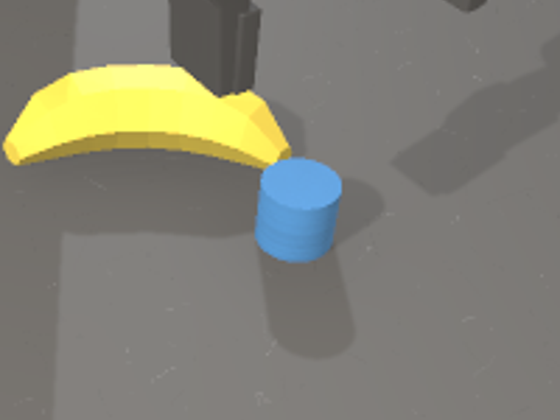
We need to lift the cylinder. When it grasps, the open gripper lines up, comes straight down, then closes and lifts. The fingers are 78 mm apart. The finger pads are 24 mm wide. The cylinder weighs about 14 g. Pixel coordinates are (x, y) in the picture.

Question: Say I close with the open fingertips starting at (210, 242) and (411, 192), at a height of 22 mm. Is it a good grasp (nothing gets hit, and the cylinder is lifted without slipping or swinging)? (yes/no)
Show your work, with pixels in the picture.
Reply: Way in: clear.
The fingers overlap it by 3 mm from their tips.
Width at the pads: 27 mm
Once gripped, the pads press on it about 10° from head-on.
Weight: about 14 g
Center of mass: (297, 210), 8 mm horizontally from the middle of where it's gripped
The pads can hold that.
Answer: yes
